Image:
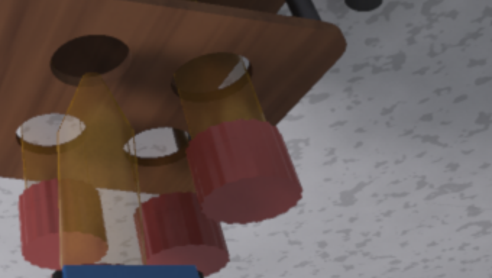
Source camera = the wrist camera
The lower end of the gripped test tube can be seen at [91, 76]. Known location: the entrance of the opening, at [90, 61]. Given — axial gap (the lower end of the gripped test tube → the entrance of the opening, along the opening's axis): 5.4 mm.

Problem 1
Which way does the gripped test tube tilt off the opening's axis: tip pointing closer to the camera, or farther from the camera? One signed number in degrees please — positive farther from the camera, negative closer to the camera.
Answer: -6.5

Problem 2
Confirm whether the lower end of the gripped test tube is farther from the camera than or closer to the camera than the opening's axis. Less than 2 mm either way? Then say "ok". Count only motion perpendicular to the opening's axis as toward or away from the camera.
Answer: ok

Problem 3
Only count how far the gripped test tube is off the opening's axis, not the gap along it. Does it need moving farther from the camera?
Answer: Yes.

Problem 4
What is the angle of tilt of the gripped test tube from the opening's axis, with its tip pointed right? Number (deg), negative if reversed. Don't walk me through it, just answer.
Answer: 5.4

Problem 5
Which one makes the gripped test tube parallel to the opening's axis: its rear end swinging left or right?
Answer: right
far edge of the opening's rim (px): [94, 86]
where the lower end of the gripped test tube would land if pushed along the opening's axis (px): [88, 57]
